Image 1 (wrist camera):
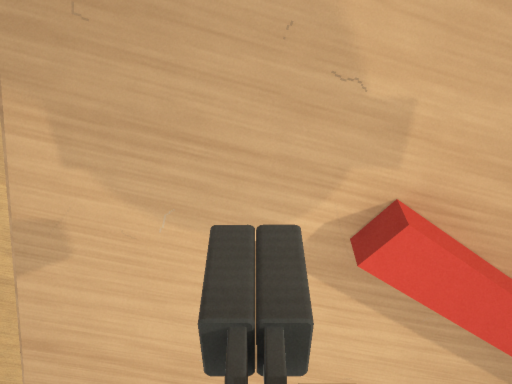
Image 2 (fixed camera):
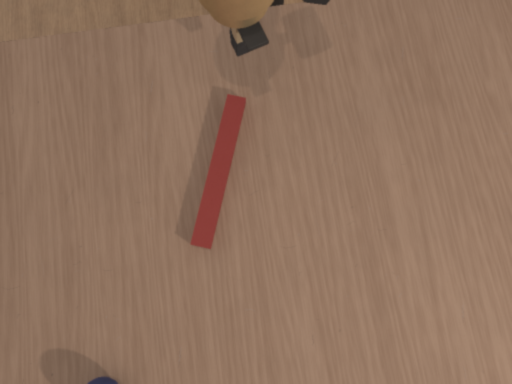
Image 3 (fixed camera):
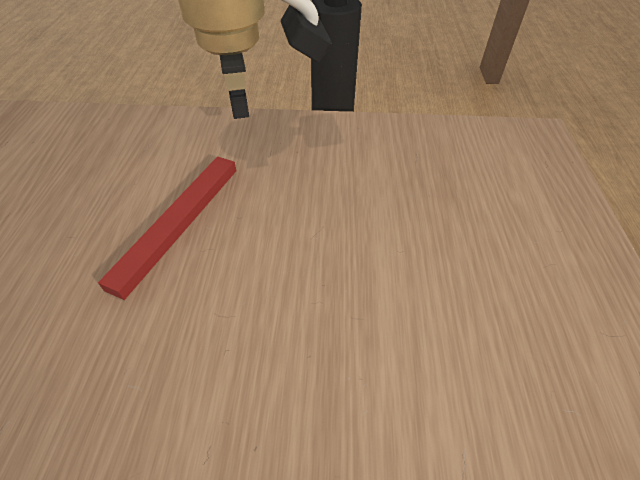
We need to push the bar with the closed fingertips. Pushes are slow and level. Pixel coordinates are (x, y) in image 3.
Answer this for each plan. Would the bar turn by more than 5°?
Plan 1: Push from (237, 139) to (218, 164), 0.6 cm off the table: No
